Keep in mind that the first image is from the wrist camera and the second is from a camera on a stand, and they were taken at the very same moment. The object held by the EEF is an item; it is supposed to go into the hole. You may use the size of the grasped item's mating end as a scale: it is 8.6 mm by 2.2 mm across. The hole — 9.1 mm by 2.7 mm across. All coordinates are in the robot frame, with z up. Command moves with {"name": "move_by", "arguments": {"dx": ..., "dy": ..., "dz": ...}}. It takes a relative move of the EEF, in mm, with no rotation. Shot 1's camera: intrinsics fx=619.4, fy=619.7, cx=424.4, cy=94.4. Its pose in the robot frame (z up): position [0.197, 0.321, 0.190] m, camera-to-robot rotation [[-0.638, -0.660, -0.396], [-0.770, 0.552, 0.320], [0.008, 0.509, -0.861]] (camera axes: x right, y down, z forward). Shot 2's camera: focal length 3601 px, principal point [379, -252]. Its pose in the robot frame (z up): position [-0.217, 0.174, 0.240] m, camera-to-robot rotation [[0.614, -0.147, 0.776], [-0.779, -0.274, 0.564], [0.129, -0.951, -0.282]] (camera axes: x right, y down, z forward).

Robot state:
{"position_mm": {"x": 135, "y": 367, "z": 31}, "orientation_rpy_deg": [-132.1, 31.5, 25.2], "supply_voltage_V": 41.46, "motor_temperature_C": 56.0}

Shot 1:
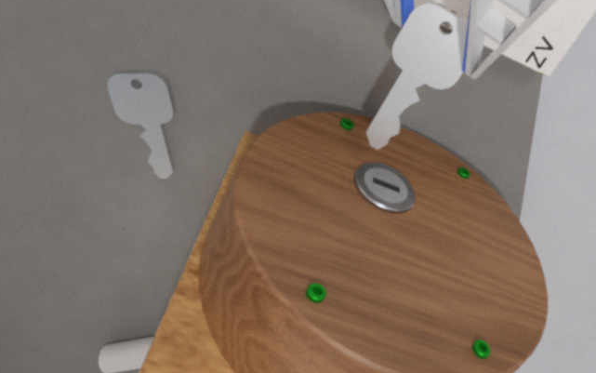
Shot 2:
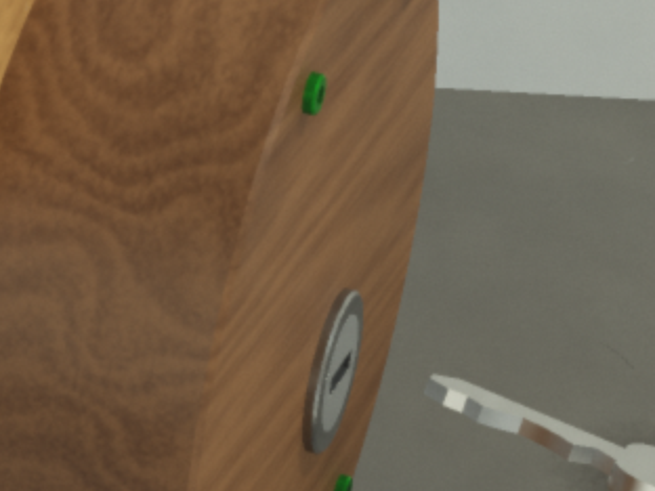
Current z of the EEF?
31 mm
